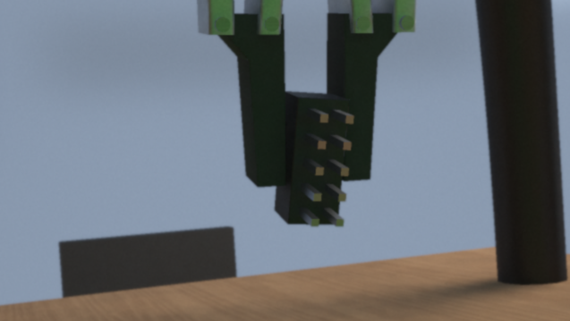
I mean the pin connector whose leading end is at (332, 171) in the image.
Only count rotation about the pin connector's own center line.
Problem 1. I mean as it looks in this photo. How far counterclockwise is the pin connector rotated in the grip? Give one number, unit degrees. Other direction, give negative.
-5
